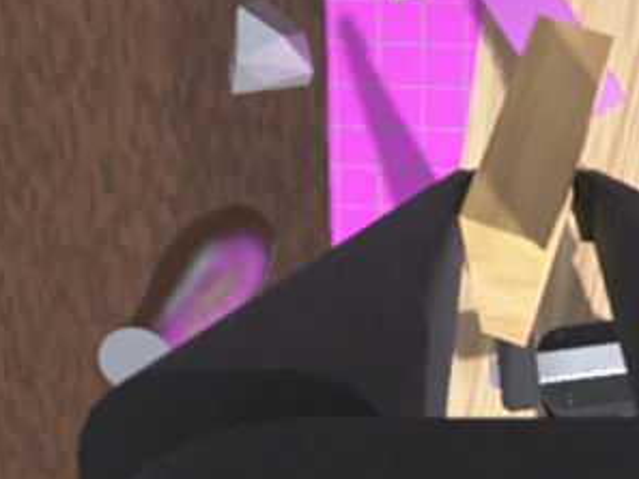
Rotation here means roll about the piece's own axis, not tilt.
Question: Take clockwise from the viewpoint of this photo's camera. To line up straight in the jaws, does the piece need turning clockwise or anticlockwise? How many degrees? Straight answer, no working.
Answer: anticlockwise, 19°

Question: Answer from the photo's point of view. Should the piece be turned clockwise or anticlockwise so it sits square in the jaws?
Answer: anticlockwise

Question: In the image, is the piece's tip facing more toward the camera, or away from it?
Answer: away

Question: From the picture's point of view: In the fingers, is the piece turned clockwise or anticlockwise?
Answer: clockwise
